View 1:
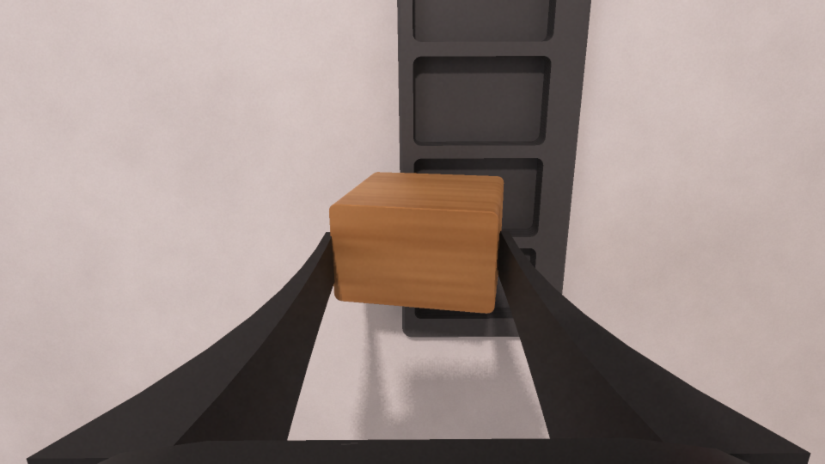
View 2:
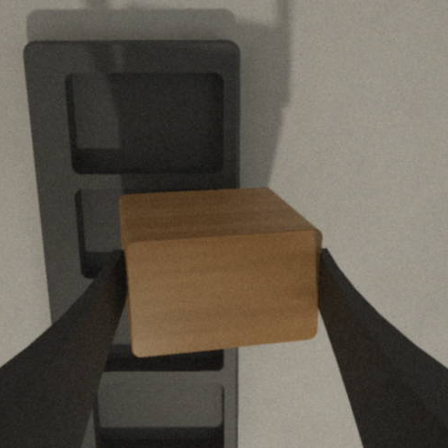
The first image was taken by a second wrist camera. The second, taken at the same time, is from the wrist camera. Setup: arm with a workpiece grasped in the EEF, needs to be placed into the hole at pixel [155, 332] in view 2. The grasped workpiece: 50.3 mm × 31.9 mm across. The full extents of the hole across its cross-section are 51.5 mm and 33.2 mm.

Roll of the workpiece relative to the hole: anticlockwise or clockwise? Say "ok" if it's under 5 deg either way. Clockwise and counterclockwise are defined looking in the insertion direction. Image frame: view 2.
ok
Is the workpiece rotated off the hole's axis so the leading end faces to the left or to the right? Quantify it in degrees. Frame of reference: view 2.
left, 11 deg
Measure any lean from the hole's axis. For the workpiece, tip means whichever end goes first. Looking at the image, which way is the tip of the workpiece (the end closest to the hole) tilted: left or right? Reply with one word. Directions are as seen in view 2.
left
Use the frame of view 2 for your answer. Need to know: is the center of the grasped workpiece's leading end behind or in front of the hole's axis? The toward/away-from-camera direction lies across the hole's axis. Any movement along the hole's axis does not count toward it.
in front
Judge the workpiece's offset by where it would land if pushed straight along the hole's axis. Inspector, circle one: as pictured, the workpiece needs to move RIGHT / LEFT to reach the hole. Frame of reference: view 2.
Left
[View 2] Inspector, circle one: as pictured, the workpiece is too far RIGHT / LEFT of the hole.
Right
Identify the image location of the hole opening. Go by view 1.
[480, 102]
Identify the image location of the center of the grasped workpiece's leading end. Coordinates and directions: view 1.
[435, 214]
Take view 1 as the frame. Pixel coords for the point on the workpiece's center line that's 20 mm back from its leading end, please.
[427, 230]
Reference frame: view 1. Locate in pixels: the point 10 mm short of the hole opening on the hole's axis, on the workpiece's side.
[484, 104]
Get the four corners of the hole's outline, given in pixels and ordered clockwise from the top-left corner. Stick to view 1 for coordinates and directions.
[412, 56], [551, 55], [544, 145], [413, 145]
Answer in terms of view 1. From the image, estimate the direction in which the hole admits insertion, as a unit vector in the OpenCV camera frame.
[0.00, -0.33, 0.95]
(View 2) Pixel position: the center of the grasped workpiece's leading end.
[198, 237]
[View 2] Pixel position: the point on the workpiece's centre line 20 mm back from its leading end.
[208, 258]
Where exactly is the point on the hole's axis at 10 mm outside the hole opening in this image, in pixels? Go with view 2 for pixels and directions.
[152, 345]
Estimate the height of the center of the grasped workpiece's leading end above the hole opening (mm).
12.3 mm
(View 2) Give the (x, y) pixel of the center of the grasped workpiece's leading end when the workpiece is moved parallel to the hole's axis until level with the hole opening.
[199, 226]
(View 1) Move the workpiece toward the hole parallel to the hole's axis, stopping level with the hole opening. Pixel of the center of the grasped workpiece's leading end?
[434, 205]
